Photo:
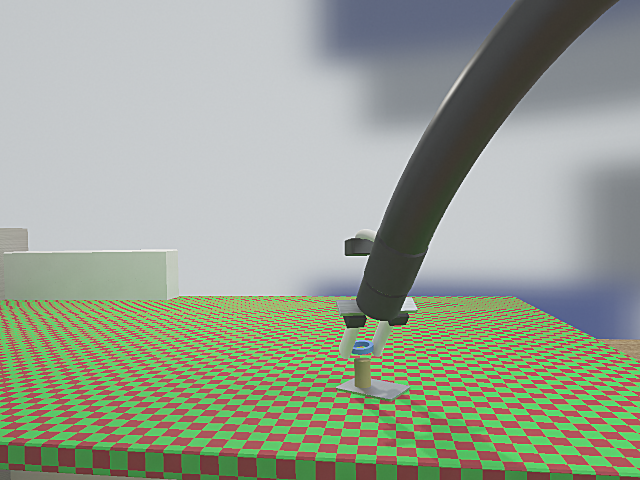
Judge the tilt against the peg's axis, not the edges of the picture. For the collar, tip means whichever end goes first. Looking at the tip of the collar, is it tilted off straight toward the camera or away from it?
Away
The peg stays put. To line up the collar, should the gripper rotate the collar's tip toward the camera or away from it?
Rotate the tip 8° toward the camera.
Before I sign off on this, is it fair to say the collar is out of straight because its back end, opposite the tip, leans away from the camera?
No
